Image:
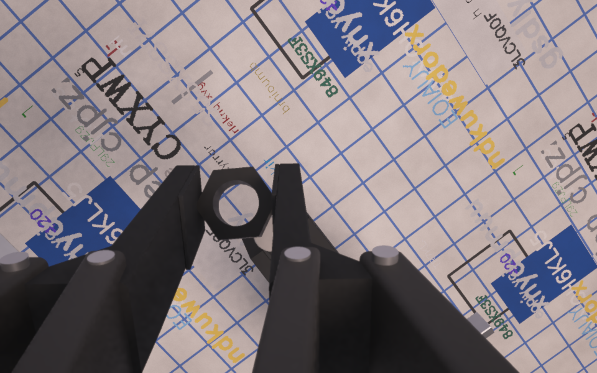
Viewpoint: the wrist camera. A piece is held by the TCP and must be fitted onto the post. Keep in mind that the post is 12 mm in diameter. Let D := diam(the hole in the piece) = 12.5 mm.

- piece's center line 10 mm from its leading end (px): [235, 203]
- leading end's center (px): [240, 205]
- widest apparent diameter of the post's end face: 34 px
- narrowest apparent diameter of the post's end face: 34 px
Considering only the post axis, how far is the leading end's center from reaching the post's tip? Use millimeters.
Can't tell exactly from nearly end-on: about 19 to 37 mm. A side view would settle it.
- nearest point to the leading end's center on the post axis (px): [263, 234]
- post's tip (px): [270, 234]
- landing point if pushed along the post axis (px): [250, 208]
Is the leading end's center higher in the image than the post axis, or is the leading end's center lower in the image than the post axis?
higher
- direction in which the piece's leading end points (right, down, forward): [0.01, 0.10, 0.99]
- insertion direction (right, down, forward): [0.05, 0.07, 1.00]
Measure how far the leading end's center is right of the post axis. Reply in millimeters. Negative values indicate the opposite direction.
-6.8
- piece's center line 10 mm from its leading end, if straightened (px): [234, 204]
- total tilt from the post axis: 3 degrees
